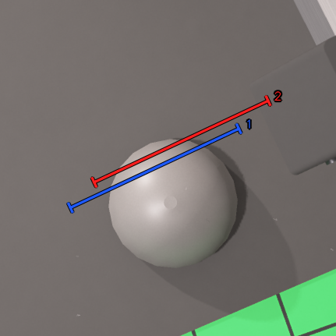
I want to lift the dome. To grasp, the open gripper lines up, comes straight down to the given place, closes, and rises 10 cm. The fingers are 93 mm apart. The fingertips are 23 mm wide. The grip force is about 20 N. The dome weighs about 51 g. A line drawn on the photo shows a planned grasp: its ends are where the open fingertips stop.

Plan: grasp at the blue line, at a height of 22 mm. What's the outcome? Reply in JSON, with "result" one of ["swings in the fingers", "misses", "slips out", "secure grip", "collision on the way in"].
{"result": "slips out"}
